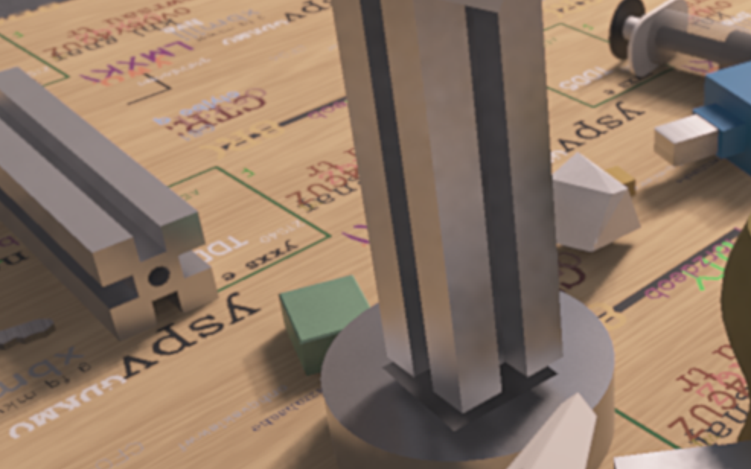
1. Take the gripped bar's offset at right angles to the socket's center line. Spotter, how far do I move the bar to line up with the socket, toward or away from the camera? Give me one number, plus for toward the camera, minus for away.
-2.4 mm
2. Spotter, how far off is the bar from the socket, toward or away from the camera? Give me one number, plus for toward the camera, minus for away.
+2.4 mm
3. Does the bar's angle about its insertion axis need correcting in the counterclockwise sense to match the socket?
No.
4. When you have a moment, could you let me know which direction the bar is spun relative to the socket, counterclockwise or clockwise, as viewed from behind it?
Counterclockwise
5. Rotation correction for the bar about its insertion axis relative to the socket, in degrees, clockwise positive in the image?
+2.0
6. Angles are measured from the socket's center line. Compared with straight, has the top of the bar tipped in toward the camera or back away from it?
It has tipped 2.4 degrees back away from the camera.
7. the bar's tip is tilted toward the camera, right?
yes
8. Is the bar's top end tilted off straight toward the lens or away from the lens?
Away from the lens, 2.4 degrees.
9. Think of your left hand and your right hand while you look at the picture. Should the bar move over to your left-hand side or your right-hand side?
It should move over to the left-hand side.
